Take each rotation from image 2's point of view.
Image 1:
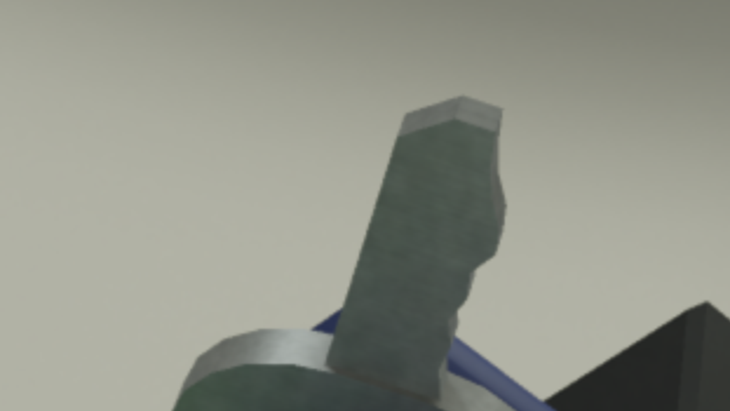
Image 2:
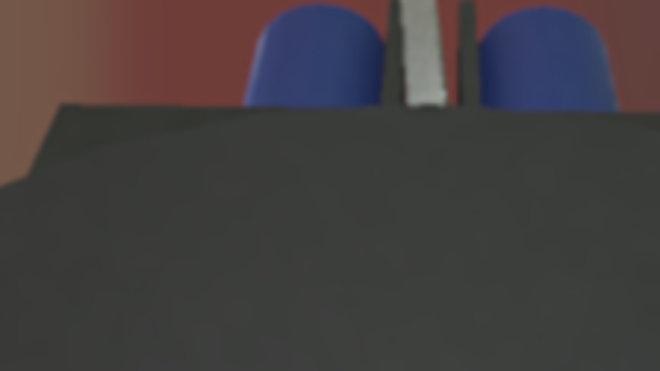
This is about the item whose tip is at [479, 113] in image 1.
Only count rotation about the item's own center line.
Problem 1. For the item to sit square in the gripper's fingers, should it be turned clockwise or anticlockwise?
Clockwise
